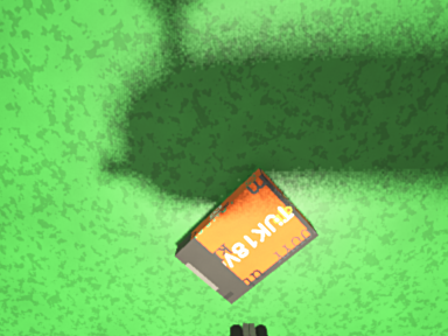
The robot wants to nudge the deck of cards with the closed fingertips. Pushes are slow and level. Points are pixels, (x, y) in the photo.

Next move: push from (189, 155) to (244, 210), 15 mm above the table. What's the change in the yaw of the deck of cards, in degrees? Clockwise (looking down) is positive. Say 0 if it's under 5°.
15
